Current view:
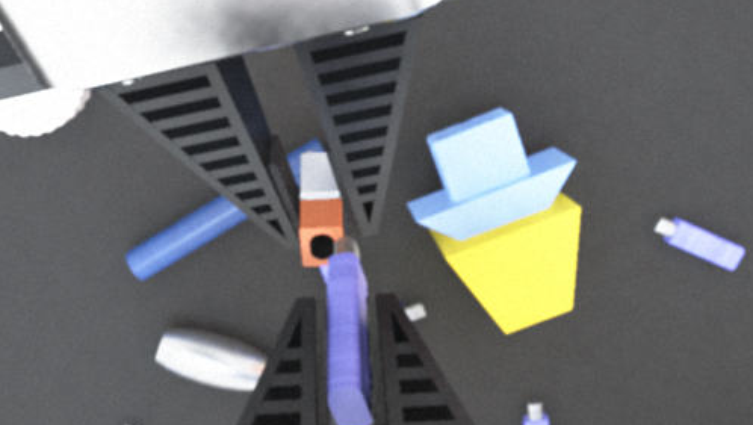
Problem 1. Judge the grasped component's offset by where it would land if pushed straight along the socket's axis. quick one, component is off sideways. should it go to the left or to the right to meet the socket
to the left
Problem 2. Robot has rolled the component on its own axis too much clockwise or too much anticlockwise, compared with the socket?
anticlockwise
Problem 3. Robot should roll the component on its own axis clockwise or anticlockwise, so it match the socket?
clockwise
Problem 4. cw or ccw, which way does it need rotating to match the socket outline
cw
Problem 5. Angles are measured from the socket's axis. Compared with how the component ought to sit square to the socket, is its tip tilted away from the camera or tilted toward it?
Away from the camera
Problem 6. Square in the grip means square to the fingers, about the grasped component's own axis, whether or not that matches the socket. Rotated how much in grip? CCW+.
+12.7°
